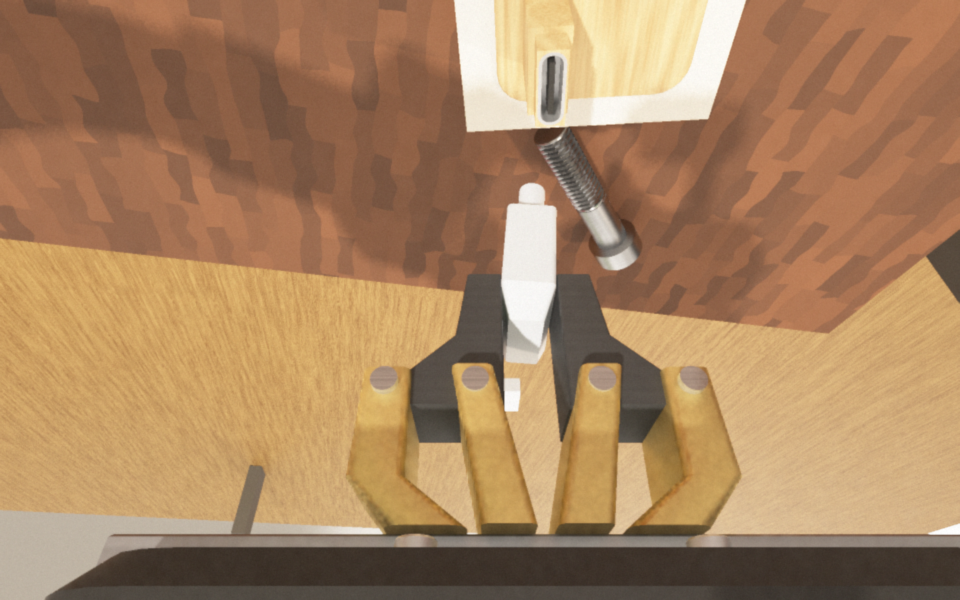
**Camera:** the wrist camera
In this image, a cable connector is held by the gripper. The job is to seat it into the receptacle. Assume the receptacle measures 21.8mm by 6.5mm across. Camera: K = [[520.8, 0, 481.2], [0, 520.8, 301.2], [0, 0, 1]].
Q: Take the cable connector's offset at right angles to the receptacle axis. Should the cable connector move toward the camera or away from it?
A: toward
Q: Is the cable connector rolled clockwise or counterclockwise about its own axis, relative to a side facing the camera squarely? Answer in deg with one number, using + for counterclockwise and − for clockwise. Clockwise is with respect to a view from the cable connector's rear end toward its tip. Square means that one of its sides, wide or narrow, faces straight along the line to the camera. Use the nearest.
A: -2
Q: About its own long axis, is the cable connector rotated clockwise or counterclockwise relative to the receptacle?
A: Clockwise
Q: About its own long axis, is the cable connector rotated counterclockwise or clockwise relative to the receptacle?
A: Clockwise
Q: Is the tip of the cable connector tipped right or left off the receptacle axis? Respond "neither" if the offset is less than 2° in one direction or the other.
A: Right
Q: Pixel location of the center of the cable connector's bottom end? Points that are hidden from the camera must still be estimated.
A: (529, 216)
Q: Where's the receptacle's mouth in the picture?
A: (551, 90)
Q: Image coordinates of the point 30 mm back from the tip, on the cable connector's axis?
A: (525, 314)
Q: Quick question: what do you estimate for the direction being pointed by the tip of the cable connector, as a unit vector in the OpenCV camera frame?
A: [0.09, -0.80, 0.60]
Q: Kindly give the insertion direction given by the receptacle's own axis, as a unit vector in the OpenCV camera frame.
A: [0.00, -0.79, 0.61]
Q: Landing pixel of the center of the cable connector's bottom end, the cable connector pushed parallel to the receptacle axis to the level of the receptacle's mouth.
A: (520, 100)
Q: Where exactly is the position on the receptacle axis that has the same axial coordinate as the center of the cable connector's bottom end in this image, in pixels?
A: (569, 206)
